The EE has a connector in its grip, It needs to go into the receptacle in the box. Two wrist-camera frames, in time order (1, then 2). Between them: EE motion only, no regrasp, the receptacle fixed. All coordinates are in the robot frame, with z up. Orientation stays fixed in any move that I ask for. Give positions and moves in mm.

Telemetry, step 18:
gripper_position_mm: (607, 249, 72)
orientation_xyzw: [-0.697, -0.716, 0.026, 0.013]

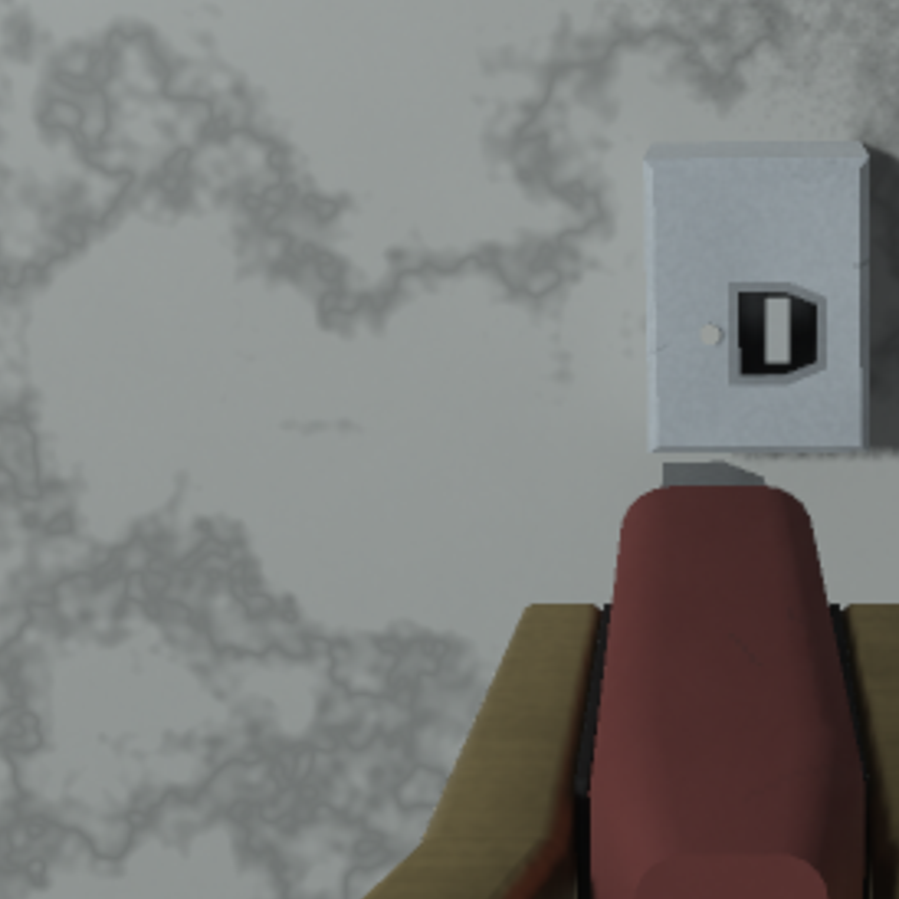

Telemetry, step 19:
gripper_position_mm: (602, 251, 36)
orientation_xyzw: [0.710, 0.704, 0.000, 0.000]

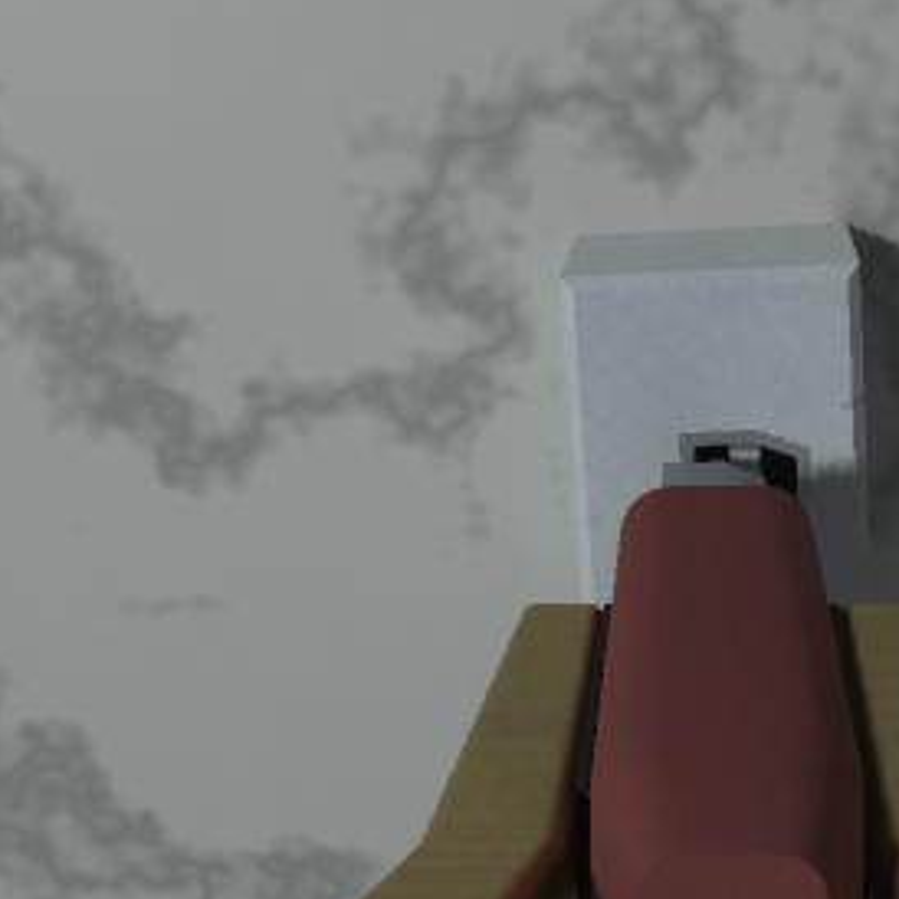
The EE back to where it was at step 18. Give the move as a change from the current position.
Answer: (5, -2, 36)
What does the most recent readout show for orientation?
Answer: [0.710, 0.704, 0.000, 0.000]
